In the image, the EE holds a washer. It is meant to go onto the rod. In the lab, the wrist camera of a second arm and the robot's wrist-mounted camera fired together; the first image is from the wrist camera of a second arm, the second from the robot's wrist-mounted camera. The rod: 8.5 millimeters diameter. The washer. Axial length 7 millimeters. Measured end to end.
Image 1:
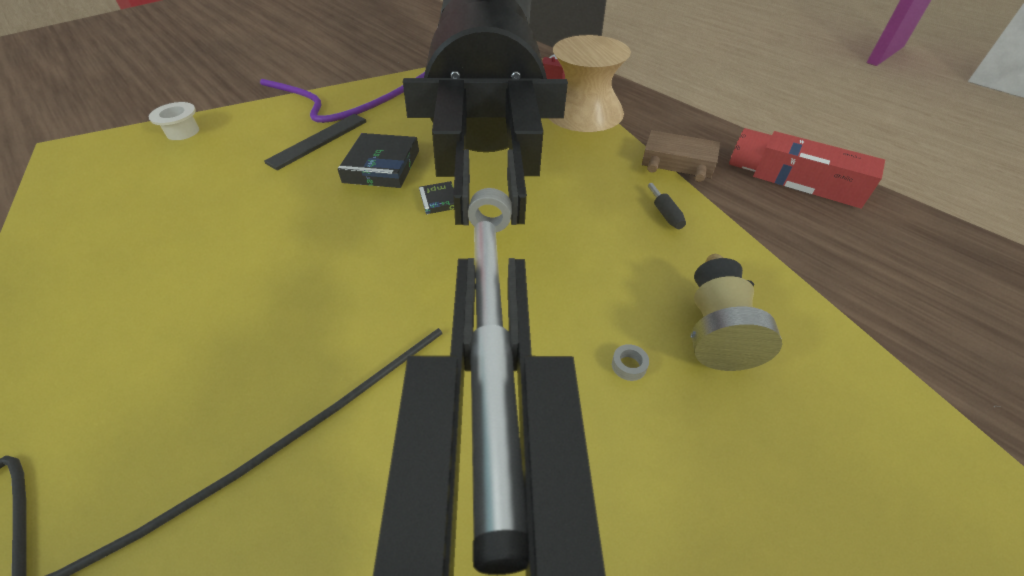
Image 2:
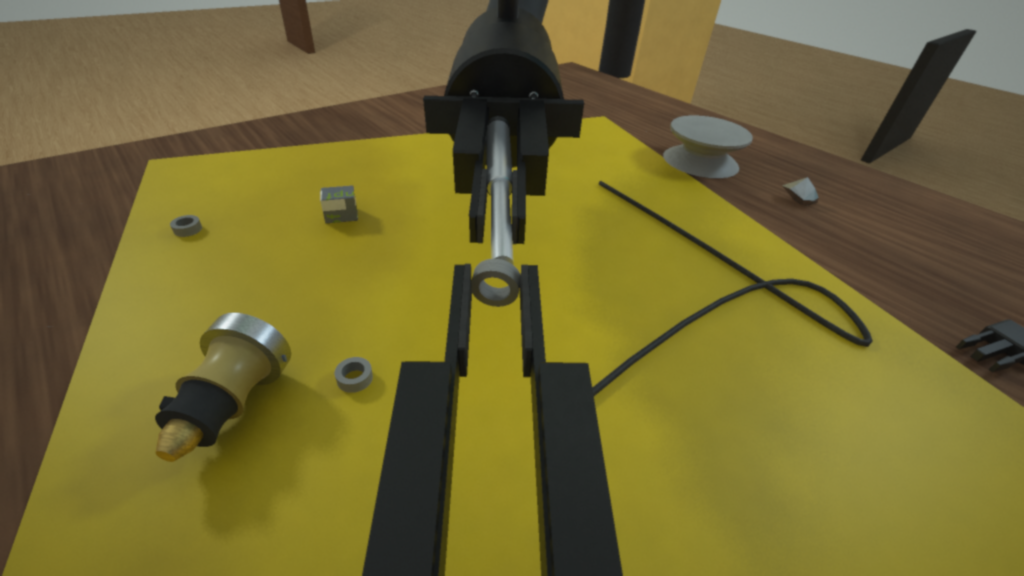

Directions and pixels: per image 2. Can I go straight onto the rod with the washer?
Not yet. Swing the washer's back end 9.4° right, pivoting on its leading end. Shift the washer 2.0 mm right. Then guide it straight on.
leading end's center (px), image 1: (489, 216)
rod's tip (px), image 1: (484, 229)
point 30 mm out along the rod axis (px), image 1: (482, 187)
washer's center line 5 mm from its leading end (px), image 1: (490, 208)
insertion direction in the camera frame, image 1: [0.06, 0.70, -0.71]
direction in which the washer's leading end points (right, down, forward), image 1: [-0.10, 0.69, -0.71]
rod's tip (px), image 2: (502, 264)
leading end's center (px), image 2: (497, 276)
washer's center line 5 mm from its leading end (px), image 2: (495, 286)
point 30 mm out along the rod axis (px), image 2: (504, 322)
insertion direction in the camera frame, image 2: [-0.02, -0.68, 0.73]
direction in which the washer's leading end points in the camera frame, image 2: [0.14, -0.68, 0.72]
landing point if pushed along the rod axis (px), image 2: (497, 262)
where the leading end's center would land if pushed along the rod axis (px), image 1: (489, 228)
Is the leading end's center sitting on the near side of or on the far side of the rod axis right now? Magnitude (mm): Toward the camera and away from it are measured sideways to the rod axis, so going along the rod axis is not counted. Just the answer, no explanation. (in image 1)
near side, 0.7 mm
